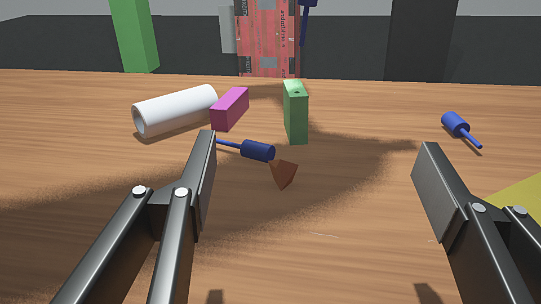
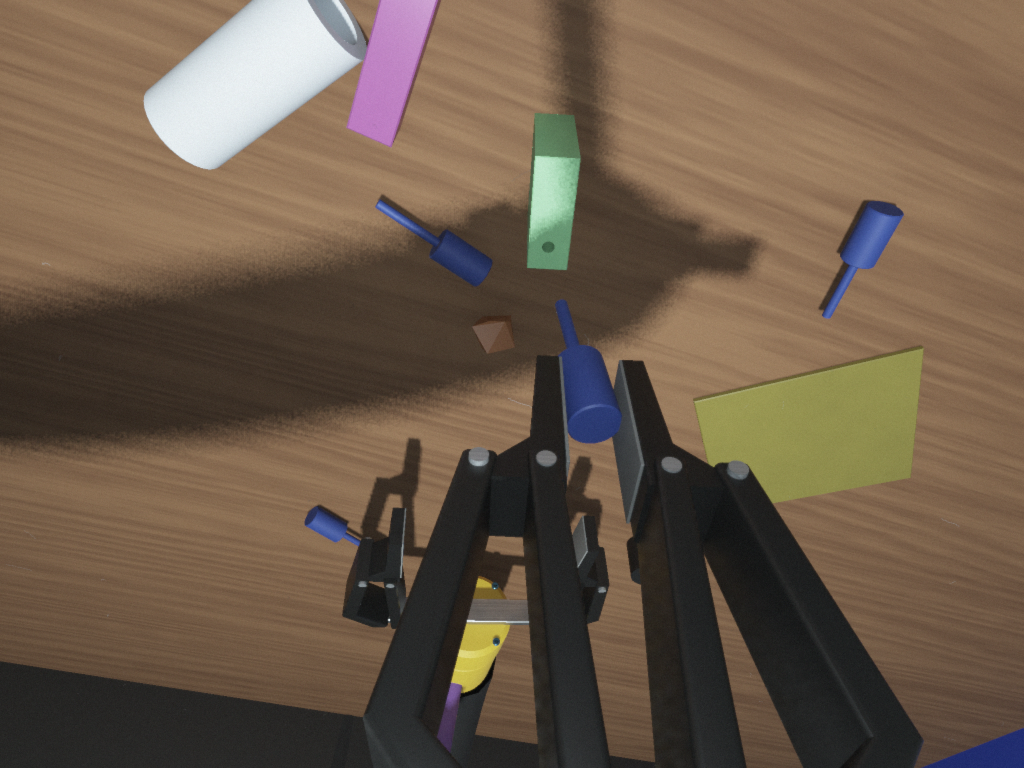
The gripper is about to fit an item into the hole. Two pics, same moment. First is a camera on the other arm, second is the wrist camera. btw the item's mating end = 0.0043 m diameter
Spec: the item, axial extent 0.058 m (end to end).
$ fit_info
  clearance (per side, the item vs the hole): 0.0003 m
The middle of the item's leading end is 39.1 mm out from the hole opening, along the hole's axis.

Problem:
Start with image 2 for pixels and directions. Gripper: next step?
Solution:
Swing the item's back end 7° left, pivoting on its tip. Shift the item 3.5 mm left. Then slide it straight in.
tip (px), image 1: [301, 46]
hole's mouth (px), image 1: [297, 92]
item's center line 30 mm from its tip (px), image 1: [306, 7]
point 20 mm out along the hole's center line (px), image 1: [297, 69]
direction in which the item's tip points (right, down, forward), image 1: [-0.09, 0.87, 0.49]
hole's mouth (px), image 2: [548, 247]
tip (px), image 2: [561, 304]
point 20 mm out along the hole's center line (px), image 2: [549, 274]
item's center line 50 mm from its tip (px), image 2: [589, 406]
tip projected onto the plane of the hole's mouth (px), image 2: [557, 247]
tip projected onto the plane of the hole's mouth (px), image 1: [301, 92]

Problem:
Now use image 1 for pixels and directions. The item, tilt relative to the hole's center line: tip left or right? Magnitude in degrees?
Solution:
left, 7°

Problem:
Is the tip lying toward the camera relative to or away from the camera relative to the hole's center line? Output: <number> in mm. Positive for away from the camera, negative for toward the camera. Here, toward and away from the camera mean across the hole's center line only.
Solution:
0.6

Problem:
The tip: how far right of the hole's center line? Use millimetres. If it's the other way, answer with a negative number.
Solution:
3.5

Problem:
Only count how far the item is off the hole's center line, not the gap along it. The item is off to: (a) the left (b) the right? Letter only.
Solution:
b
